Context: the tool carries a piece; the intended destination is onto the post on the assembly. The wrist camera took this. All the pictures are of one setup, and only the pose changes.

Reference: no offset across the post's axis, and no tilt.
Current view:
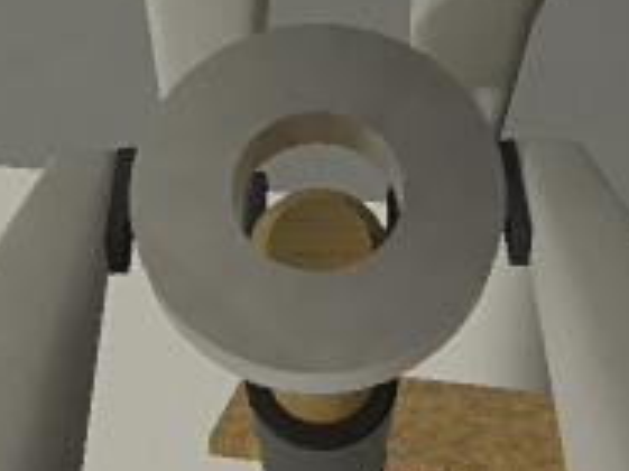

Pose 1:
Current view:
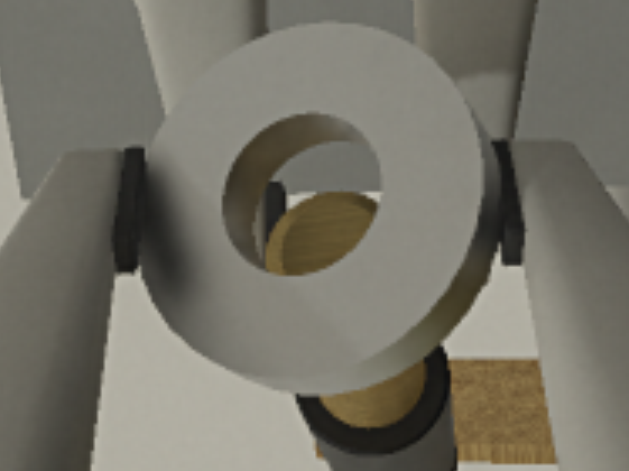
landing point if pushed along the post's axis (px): [333, 234]

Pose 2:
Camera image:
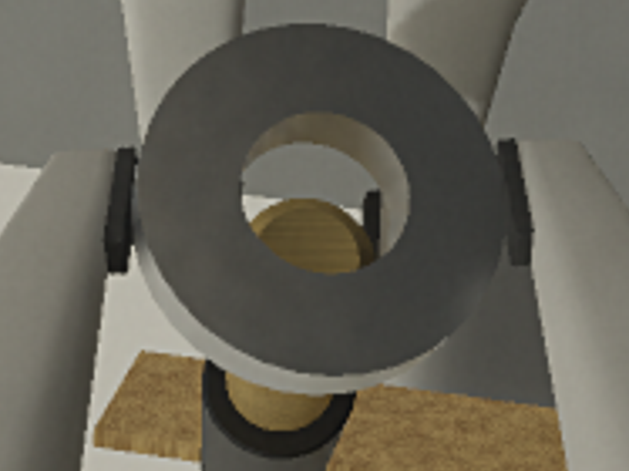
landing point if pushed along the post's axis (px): [304, 243]

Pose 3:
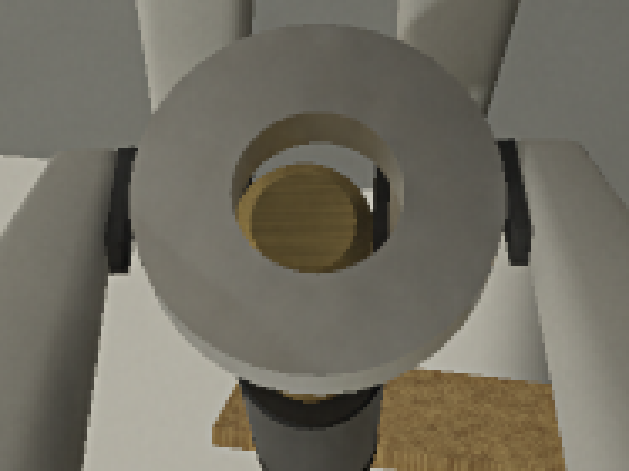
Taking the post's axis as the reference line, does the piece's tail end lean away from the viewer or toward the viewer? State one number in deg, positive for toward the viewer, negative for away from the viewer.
1
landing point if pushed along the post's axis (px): [319, 242]

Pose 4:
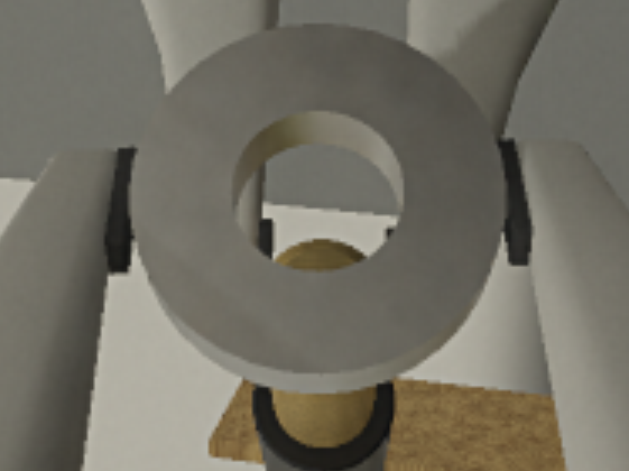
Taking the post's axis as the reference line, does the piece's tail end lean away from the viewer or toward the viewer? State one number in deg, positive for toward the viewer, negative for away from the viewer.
0
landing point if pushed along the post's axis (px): [319, 293]

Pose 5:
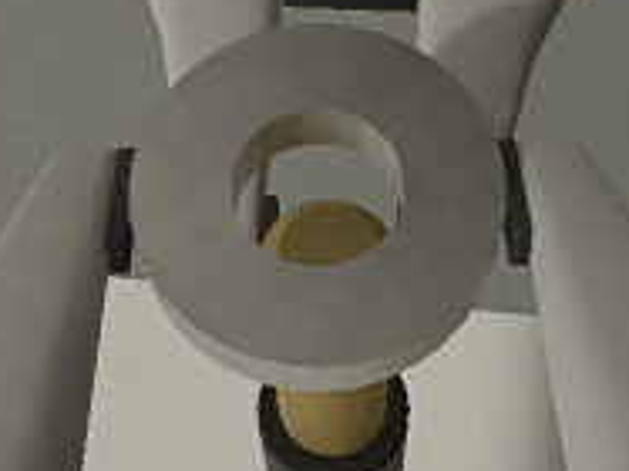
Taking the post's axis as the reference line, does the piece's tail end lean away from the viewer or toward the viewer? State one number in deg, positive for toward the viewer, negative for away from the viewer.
3
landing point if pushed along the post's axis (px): [320, 268]

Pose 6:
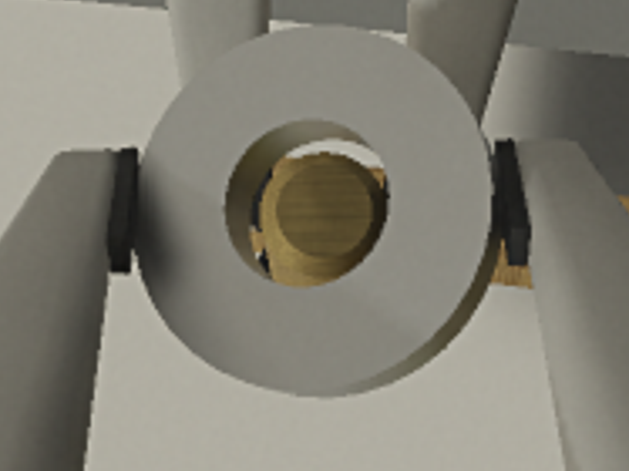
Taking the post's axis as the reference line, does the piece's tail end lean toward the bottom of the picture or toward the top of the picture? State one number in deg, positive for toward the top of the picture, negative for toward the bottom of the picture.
0
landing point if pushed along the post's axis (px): [326, 256]

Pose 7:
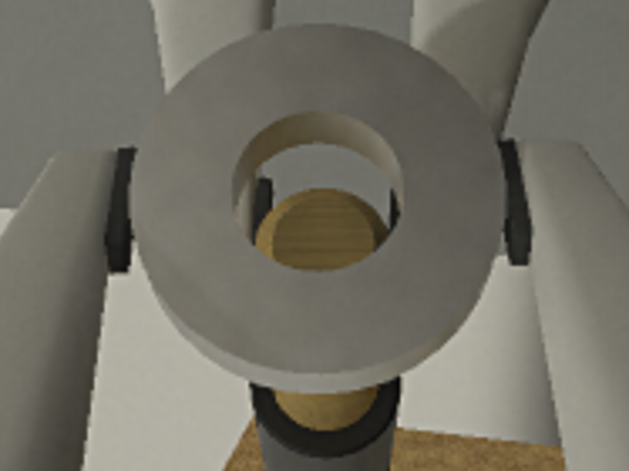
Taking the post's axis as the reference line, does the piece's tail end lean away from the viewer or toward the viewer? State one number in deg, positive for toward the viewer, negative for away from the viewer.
2
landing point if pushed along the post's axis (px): [319, 261]
